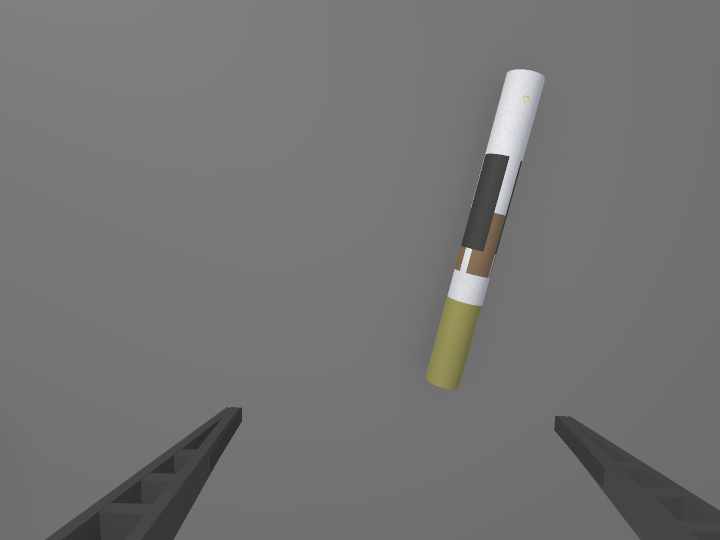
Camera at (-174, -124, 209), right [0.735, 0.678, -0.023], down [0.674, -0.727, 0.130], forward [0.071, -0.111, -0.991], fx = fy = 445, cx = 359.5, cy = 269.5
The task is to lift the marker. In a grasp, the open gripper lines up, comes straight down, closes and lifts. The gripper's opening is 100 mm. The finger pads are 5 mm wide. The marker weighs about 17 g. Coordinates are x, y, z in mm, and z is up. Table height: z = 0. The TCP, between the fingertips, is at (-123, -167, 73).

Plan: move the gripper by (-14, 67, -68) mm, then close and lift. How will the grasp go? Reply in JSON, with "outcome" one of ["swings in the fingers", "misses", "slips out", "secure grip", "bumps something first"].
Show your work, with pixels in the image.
Open fingertips: (357, 224) and (579, 228)
Their height above the table: 6 mm
Way in: clear.
The fingers overlap it by 11 mm from their tips.
Width at the pads: 16 mm
Once gripped, the pads press on it about 10° from head-on.
Weight: about 17 g
Center of mass: (481, 237), 5 mm horizontally from the middle of where it's gripped
The pads can hold that.
Answer: {"outcome": "secure grip"}

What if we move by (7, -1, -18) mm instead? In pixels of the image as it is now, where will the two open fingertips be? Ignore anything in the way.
(267, 407) and (545, 414)

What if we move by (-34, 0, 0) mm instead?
(162, 345) and (478, 353)
